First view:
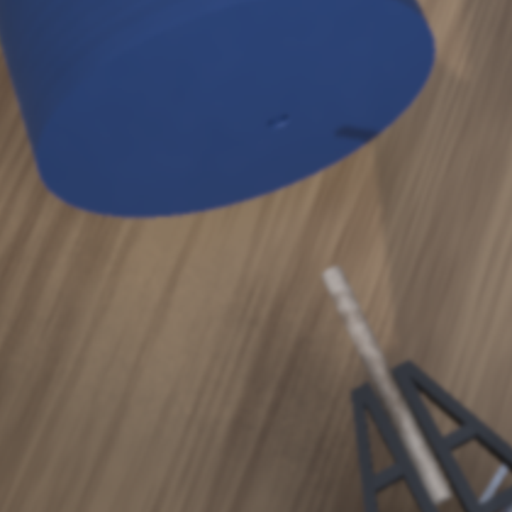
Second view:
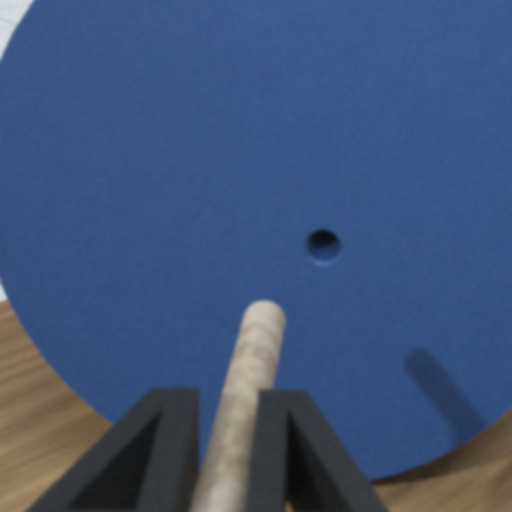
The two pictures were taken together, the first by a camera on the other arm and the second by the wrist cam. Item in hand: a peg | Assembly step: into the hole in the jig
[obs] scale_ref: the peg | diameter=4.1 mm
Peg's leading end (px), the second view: [264, 320]

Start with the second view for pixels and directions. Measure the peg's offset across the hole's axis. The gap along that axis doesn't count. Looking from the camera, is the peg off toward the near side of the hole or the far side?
Near side
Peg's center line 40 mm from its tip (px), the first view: [421, 458]
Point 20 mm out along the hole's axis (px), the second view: [302, 316]
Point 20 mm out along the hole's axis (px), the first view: [310, 202]

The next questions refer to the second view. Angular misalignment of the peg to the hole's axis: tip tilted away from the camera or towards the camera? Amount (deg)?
Away, 5 deg

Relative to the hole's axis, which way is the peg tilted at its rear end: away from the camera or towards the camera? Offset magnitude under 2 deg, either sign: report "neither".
Towards
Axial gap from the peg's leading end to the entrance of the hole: 38.4 mm
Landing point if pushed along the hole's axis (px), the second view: [313, 185]
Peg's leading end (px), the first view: [331, 272]
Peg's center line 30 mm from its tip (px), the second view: [224, 491]
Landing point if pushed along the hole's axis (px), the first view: [267, 106]
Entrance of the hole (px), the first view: [278, 121]

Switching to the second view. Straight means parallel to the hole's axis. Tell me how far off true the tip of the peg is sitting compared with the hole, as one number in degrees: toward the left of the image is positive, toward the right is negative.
3°

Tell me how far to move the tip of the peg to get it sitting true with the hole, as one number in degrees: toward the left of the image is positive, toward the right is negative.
-3°
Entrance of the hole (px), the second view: [323, 247]
